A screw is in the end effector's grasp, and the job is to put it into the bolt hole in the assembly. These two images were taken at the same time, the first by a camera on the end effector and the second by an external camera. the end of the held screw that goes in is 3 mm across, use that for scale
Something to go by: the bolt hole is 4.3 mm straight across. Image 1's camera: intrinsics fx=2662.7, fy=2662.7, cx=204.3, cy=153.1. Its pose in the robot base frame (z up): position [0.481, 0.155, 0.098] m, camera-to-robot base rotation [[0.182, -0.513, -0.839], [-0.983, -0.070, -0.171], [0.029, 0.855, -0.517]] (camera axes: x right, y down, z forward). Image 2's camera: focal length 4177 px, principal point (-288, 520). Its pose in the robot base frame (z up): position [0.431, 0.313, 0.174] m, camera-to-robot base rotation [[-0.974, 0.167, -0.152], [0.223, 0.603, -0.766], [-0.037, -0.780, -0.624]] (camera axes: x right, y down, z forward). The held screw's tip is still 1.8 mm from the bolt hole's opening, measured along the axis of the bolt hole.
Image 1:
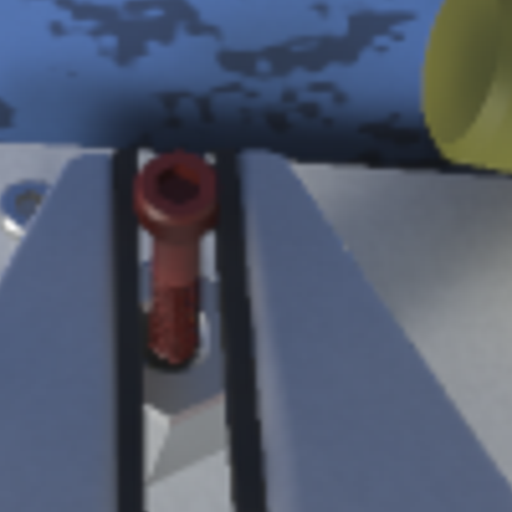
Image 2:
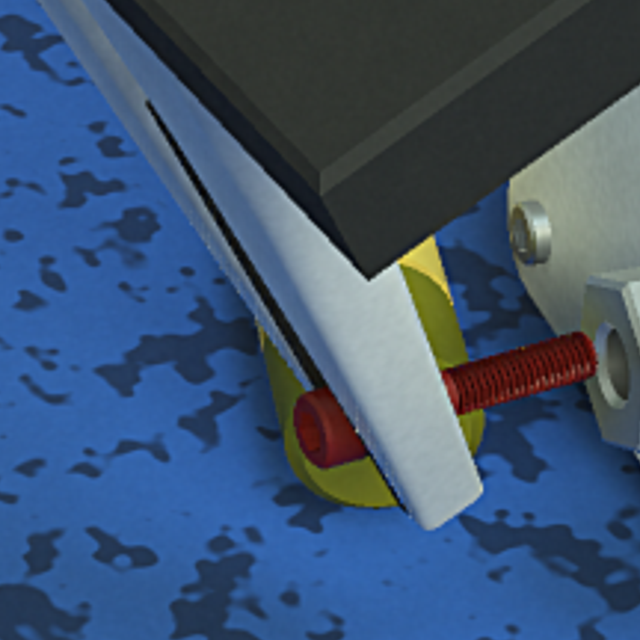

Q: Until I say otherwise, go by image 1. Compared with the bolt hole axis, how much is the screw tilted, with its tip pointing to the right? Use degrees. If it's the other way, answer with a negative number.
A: 9

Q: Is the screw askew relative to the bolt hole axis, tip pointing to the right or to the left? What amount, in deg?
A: right, 9 deg

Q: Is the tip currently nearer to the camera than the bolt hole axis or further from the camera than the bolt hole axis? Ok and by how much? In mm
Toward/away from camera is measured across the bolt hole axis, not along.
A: nearer, 1.1 mm

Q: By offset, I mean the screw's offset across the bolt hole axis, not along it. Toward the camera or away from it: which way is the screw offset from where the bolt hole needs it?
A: Toward

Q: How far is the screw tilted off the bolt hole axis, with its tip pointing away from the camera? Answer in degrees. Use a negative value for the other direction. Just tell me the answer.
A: 4

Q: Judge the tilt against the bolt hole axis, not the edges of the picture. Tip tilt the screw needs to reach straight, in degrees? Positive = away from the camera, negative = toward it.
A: -4°

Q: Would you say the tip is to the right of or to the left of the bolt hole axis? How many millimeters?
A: right, 0.4 mm

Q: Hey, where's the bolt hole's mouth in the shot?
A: (168, 335)

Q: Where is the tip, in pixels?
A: (174, 339)

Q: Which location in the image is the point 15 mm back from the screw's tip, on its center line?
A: (177, 215)

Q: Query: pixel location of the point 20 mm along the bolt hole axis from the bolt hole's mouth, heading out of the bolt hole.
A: (231, 166)

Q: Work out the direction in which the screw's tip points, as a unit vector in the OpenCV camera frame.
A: [-0.02, 0.51, 0.86]

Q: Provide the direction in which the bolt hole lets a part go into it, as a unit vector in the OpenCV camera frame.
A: [-0.18, 0.51, 0.84]

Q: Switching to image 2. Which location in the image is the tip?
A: (585, 354)

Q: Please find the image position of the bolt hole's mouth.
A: (611, 365)

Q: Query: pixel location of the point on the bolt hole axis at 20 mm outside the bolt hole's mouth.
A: (290, 420)

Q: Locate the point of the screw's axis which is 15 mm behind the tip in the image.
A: (361, 417)

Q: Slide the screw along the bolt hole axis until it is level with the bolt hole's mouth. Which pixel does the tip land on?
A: (613, 349)

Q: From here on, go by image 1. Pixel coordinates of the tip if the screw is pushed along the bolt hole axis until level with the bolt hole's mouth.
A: (169, 352)

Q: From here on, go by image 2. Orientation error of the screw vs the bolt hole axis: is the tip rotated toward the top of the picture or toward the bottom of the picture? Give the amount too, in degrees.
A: up, 6 deg

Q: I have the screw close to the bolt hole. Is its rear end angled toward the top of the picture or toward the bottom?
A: Bottom
